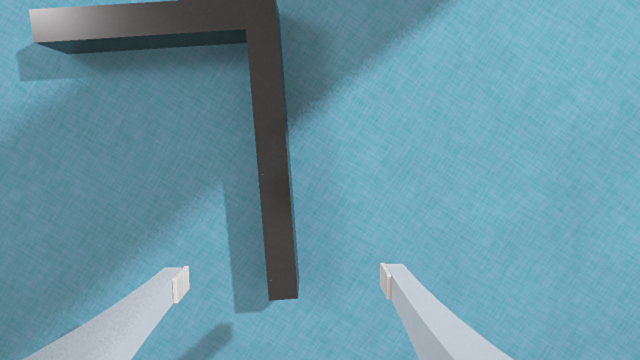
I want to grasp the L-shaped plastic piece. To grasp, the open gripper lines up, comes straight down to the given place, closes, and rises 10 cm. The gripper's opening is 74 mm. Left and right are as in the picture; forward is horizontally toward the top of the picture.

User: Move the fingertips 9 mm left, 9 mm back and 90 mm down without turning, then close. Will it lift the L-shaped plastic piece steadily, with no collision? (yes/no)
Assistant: yes
